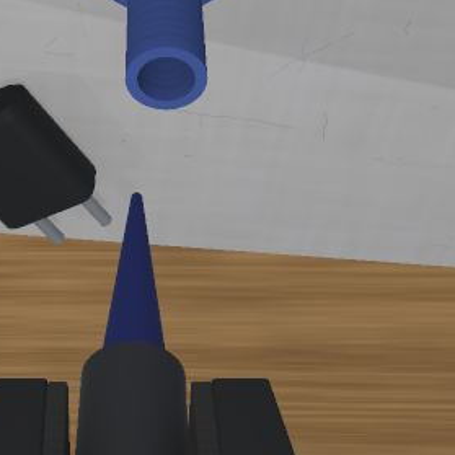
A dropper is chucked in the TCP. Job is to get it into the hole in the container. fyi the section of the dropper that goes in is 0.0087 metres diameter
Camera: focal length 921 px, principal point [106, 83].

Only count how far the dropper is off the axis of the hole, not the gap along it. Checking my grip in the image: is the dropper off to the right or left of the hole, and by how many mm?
Left, 4.8 mm
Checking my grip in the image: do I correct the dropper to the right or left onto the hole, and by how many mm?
Right, 4.8 mm
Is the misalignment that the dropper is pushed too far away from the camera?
Yes
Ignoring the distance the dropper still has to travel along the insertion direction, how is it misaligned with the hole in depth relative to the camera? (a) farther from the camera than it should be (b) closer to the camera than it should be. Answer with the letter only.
a
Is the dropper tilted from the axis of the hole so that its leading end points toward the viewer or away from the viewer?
Away
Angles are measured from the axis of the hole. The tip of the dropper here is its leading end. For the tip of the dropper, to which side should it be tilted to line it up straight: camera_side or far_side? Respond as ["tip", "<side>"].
["tip", "camera_side"]
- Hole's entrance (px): [166, 79]
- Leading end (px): [136, 196]
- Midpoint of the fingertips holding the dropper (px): [128, 434]
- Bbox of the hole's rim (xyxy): [137, 56, 195, 101]
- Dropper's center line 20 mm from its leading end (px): [135, 287]
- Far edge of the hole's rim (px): [165, 101]
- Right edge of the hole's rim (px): [195, 79]
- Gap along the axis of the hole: 18.5 mm
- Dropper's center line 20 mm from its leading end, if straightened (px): [135, 303]
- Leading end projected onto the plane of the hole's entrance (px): [137, 116]
